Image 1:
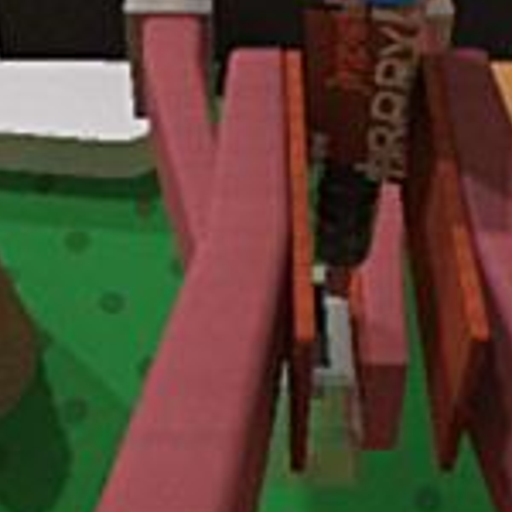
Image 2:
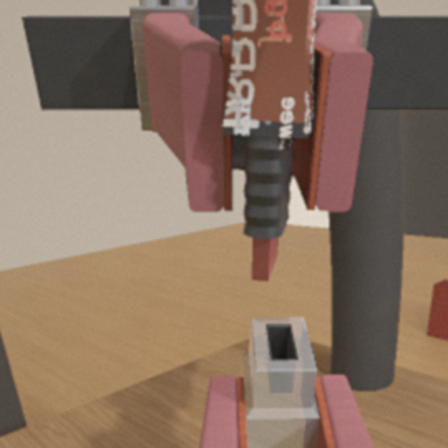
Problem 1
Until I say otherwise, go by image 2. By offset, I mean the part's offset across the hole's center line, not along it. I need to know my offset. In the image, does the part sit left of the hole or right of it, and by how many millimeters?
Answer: Left of it, 3.8 mm
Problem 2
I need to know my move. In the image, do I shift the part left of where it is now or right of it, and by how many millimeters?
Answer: Right of it, 3.8 mm
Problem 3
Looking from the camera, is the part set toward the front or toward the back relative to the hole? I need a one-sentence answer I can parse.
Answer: It is set toward the back.
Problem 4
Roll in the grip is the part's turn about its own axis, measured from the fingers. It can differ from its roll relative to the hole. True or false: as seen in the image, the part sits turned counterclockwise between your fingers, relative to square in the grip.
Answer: False
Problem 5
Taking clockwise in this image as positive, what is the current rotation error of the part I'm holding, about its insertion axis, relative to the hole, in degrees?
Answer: +14°
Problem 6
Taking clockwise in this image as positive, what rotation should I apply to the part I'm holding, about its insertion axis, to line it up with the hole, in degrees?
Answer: -14°
